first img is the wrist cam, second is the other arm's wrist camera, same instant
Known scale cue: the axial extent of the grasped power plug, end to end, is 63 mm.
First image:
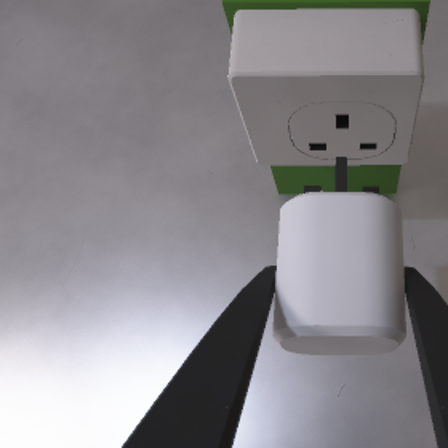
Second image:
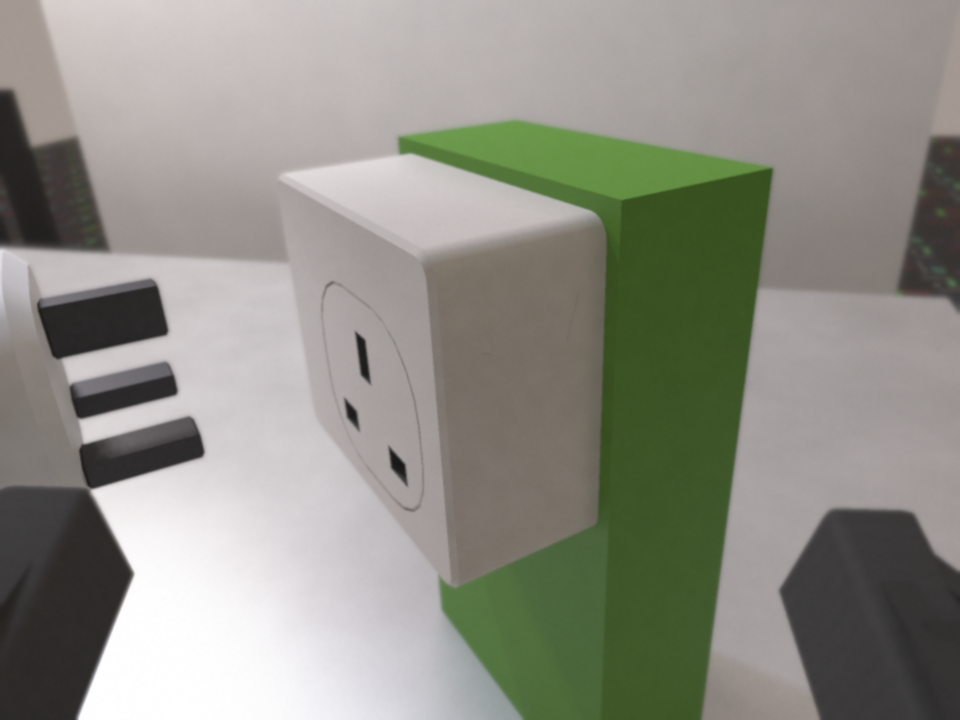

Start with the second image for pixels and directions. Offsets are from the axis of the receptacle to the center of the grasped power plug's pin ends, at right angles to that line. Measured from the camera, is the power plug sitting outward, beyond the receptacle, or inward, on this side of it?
Inward
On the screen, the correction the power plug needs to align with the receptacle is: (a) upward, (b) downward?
(b) downward
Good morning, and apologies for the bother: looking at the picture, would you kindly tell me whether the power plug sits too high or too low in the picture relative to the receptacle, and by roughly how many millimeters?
Too high, by 15.7 mm
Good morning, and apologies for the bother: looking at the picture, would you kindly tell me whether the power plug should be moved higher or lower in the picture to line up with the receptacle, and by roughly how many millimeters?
Lower, by 15.7 mm
